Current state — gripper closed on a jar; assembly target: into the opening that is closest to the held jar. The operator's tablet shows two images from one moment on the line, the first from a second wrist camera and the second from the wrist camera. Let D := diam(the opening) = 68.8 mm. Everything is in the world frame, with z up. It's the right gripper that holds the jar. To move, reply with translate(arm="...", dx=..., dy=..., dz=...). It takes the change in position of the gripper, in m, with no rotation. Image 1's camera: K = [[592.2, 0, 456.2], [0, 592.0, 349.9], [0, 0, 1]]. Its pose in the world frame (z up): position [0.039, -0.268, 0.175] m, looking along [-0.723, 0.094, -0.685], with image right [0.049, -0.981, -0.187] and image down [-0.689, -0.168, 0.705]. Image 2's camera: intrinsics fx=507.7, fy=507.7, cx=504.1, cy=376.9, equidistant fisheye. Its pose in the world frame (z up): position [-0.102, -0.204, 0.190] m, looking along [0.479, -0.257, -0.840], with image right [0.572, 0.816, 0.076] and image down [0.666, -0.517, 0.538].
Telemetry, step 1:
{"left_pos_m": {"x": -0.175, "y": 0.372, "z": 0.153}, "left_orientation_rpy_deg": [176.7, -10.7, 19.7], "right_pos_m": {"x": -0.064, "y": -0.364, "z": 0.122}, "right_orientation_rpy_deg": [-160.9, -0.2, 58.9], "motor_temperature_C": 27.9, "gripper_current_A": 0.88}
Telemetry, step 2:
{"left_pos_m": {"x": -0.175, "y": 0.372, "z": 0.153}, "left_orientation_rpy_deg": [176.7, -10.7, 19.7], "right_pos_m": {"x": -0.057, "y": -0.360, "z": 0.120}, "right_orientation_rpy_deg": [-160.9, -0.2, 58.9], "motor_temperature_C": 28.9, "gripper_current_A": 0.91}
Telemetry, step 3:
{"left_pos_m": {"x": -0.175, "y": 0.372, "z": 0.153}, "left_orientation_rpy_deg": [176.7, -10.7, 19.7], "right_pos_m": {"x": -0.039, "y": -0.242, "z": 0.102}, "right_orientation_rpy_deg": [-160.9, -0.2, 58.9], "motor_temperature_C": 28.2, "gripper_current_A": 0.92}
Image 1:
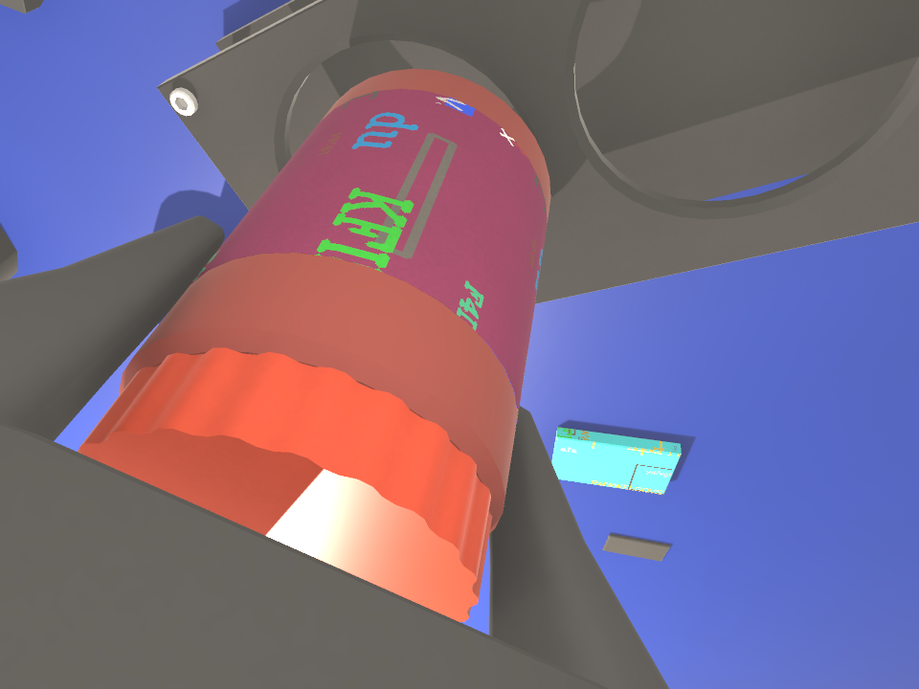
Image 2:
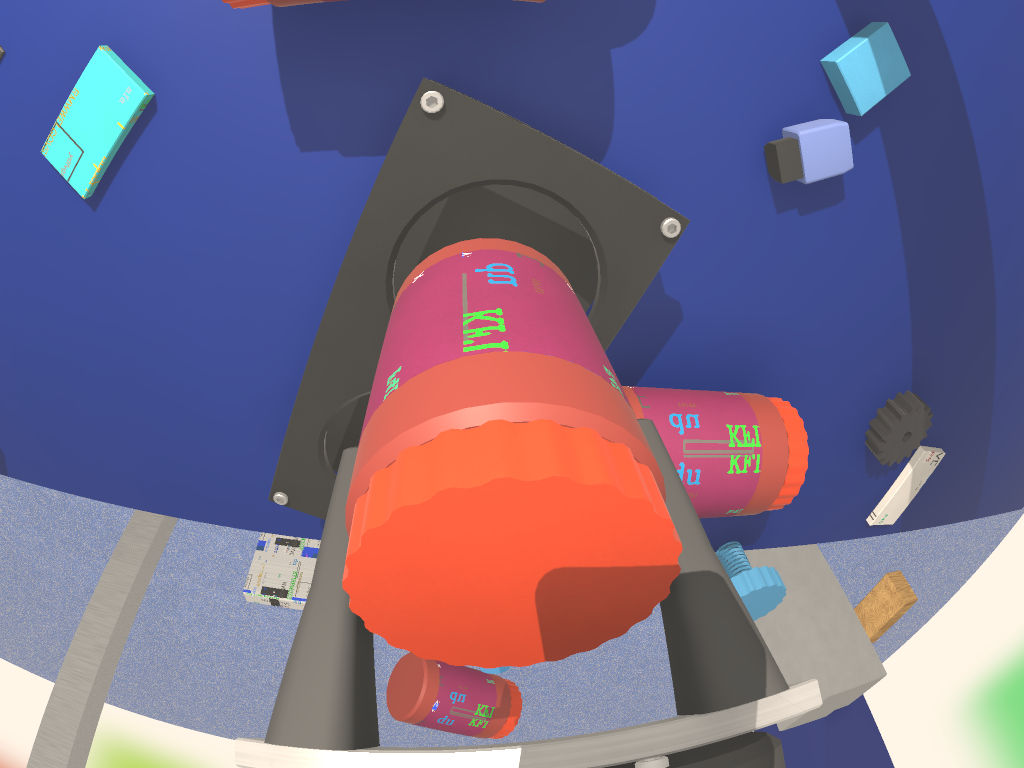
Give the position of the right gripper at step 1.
{"x": -0.064, "y": -0.364, "z": 0.122}
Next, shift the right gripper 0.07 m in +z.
translate(arm="right", dx=0.000, dy=0.000, dz=0.070)
